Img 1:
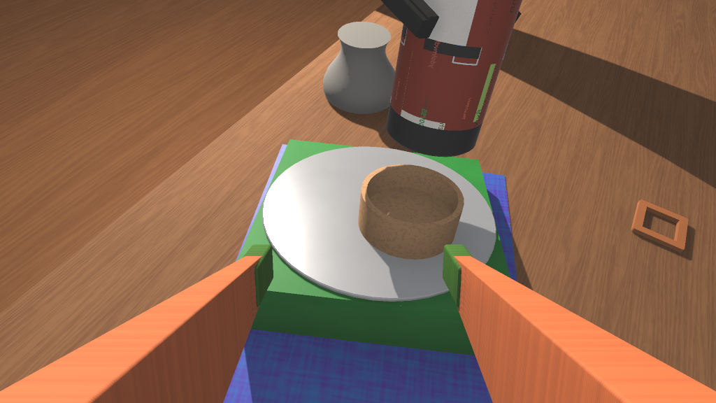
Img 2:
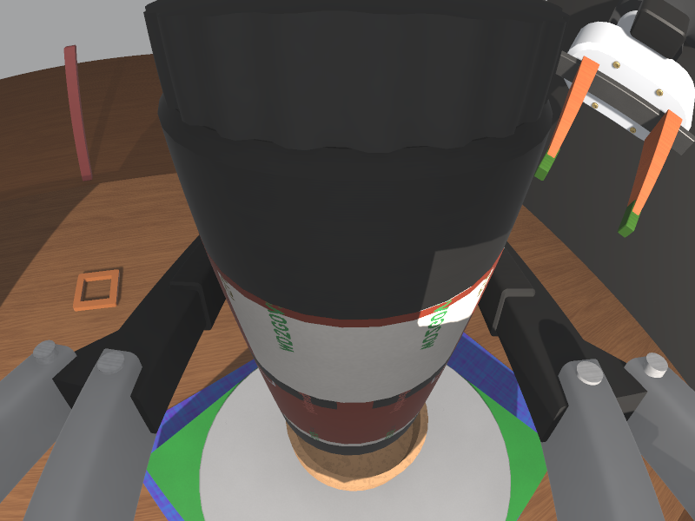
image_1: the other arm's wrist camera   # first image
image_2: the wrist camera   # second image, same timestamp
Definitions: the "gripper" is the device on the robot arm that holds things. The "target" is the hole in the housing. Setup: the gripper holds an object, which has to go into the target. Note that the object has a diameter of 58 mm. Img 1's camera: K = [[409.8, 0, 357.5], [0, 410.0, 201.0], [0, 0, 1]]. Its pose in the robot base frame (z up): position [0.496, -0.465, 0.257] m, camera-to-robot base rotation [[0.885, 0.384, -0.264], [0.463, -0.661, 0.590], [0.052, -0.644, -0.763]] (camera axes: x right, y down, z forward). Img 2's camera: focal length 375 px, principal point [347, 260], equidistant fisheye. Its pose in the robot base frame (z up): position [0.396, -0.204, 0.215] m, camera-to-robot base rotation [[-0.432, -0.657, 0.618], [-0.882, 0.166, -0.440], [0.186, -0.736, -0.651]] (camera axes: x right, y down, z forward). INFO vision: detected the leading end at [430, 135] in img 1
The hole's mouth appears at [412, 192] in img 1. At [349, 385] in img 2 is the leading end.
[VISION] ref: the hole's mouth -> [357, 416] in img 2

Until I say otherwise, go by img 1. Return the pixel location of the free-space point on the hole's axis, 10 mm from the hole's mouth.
[414, 181]
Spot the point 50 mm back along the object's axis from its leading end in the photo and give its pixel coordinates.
[449, 56]
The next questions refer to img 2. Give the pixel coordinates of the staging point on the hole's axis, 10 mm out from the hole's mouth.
[359, 410]
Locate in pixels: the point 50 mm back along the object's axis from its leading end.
[351, 321]
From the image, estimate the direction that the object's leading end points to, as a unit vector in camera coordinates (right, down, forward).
[0.00, 0.65, 0.76]
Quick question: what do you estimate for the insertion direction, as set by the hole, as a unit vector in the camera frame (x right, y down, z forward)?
[-0.05, 0.64, 0.76]
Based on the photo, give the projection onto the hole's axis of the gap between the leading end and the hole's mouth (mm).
44.1 mm
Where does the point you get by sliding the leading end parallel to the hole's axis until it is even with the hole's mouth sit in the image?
[344, 415]
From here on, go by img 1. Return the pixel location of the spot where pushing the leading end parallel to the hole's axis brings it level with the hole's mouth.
[419, 189]
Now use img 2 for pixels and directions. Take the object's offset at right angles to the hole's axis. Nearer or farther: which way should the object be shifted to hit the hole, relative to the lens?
Farther
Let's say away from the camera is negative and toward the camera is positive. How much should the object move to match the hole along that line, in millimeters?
-1.4 mm
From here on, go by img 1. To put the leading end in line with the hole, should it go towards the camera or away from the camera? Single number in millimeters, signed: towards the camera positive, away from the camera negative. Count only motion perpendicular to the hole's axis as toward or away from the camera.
5.1
